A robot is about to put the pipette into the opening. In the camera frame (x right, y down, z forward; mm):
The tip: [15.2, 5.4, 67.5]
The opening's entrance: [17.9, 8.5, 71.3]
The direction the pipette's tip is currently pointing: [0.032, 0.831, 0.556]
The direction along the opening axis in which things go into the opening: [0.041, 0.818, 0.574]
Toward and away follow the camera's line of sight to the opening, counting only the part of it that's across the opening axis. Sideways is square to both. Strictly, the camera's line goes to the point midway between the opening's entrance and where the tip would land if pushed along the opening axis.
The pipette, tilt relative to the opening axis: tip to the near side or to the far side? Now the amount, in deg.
1° to the near side

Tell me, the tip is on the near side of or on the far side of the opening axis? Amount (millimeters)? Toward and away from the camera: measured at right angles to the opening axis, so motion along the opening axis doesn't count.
1.9 mm to the near side

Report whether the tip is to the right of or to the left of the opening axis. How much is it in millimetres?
2.0 mm left

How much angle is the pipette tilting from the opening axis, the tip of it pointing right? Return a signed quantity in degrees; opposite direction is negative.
0
